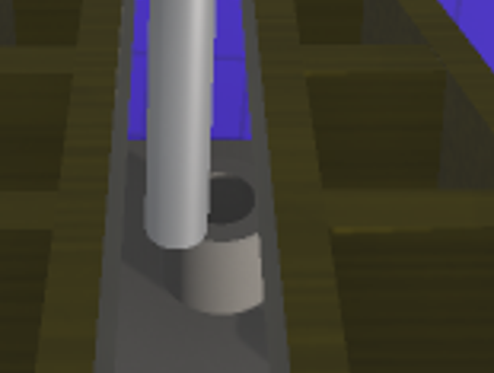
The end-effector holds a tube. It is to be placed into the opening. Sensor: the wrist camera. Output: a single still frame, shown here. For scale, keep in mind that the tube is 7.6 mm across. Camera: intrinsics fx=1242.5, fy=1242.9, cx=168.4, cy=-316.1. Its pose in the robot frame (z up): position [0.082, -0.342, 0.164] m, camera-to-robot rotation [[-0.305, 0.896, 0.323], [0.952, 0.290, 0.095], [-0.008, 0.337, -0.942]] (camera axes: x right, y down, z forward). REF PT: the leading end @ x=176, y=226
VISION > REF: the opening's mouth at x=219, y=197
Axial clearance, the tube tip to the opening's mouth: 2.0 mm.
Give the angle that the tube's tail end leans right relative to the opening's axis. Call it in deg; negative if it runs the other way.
2
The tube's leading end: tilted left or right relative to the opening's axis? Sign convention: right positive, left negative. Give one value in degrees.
-2
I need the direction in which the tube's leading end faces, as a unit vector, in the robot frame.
[0.96, 0.29, 0.04]
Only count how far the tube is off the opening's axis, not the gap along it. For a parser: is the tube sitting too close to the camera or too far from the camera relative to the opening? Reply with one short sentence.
It is too close to the camera.
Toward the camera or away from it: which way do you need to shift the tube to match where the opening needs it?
Away
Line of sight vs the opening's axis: 48°
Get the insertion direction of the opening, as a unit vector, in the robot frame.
[0.95, 0.31, 0.00]
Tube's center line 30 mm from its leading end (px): x=182, y=10
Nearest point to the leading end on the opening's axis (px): x=220, y=184
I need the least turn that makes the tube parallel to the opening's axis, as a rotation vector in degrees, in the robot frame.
[-1, 2, 2]
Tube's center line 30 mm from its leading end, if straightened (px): x=175, y=16
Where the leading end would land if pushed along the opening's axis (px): x=176, y=239
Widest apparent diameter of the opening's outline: 71 px
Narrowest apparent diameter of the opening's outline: 51 px
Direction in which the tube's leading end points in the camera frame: [-0.02, 0.95, 0.30]
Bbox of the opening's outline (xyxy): [184, 172, 255, 224]
